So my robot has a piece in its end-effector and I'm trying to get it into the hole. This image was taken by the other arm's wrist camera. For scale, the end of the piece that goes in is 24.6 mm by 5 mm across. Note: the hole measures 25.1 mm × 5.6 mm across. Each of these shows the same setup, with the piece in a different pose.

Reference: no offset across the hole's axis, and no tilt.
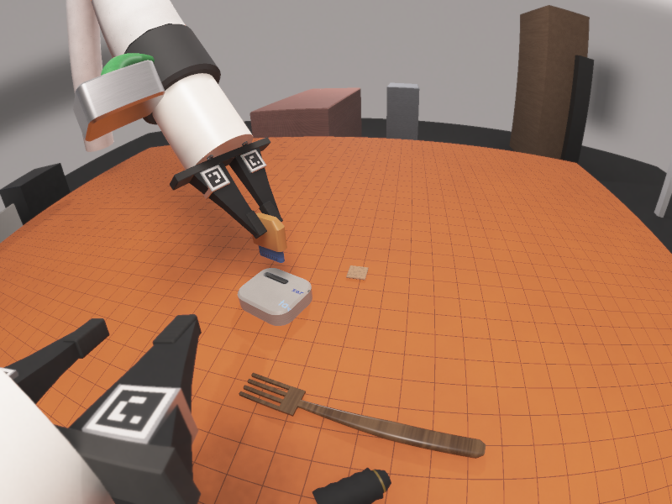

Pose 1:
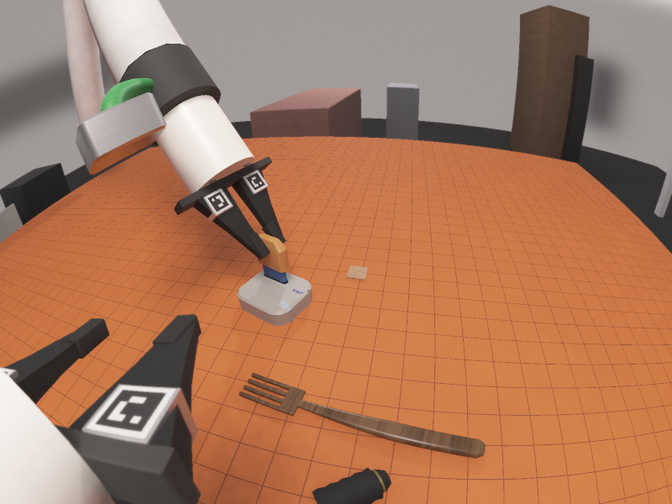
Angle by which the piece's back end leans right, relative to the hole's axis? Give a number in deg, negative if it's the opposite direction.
0
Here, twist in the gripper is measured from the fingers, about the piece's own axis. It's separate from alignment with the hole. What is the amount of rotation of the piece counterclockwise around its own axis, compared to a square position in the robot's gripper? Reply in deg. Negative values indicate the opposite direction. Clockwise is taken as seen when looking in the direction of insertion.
-4
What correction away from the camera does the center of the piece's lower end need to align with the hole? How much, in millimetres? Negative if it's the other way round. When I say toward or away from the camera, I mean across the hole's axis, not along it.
2.1
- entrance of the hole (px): (275, 277)

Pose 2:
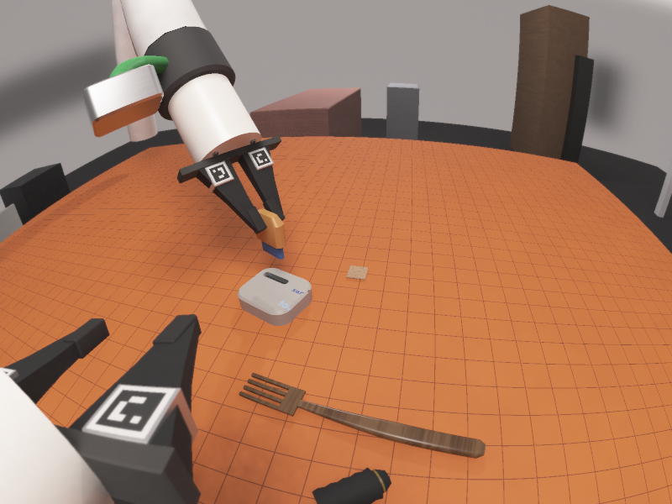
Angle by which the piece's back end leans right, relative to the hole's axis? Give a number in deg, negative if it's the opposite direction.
0
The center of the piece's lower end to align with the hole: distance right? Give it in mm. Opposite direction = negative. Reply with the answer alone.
-1.5
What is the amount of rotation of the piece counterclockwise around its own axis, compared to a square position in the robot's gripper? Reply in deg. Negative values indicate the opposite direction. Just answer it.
0
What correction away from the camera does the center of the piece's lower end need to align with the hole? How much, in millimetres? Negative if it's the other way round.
-6.6
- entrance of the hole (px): (275, 277)

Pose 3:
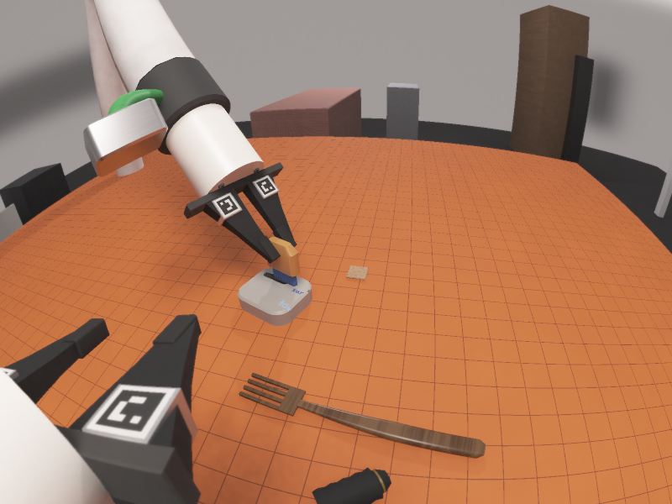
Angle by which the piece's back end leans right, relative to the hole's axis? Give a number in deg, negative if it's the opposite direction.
0
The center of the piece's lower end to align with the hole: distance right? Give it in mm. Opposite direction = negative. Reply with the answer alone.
-7.5
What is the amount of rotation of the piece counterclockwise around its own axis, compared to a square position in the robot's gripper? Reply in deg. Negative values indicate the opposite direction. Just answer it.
0
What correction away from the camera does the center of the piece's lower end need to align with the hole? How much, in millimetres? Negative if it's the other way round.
7.3
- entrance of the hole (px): (275, 277)

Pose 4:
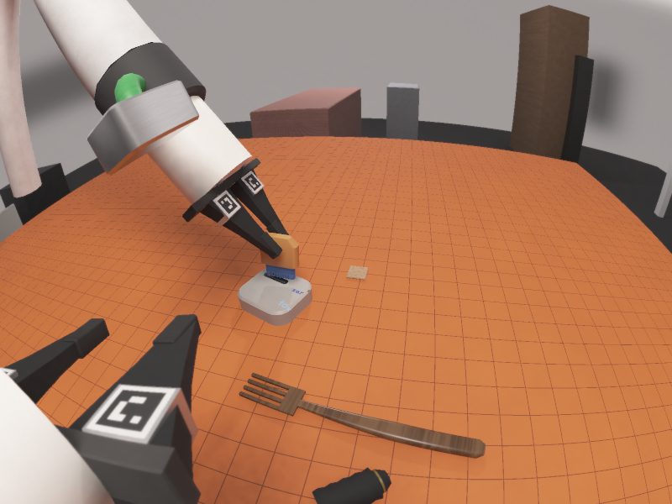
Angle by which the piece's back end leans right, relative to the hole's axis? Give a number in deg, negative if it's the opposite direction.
5
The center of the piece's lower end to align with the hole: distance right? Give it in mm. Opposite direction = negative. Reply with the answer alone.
-4.4
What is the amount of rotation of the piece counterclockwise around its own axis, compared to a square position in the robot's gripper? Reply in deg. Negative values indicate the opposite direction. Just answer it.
0
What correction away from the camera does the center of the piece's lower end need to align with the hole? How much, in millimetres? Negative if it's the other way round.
5.1
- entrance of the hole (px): (275, 277)

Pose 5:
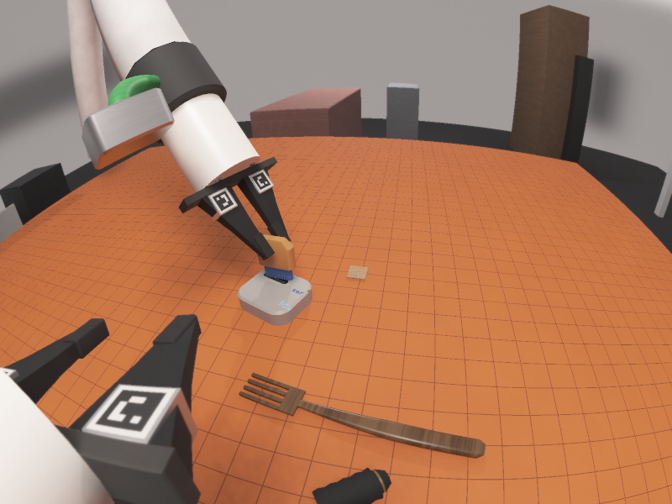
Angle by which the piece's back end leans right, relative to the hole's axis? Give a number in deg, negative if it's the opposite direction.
0
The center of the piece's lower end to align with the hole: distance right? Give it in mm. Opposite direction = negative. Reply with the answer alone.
-3.2
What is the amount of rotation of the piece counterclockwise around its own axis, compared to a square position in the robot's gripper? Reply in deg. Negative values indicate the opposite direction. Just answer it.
13
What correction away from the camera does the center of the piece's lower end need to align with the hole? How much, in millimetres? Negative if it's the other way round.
3.9
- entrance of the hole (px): (275, 277)

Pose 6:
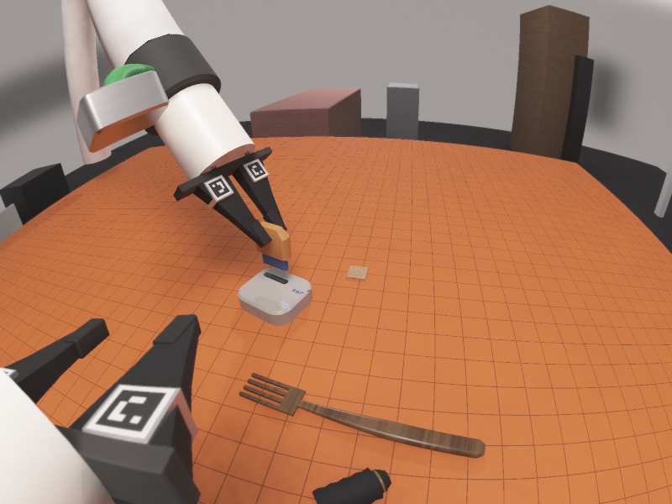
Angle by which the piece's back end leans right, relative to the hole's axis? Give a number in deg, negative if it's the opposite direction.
1
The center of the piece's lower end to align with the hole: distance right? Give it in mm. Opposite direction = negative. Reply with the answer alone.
-1.8
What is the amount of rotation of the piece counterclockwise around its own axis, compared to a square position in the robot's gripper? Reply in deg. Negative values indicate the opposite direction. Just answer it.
1
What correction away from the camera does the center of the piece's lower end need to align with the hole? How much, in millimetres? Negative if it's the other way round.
2.0
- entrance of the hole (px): (275, 277)
